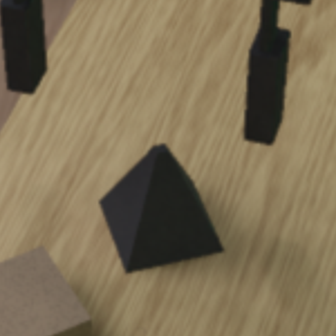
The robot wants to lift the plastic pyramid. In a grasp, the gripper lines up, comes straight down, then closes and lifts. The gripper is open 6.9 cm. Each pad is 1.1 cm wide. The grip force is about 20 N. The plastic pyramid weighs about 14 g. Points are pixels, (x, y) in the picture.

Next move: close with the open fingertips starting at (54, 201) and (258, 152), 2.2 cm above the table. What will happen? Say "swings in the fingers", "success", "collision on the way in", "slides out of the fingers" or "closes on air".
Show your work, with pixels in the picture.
Way in: clear.
The fingers overlap it by 1.5 cm from their tips.
Width at the pads: 1.5 cm
Once gripped, the pads press on it about 20° from head-on.
Weight: about 14 g
Center of mass: (160, 205), 0.2 cm horizontally from the middle of where it's gripped
The pads can hold that.
Answer: success
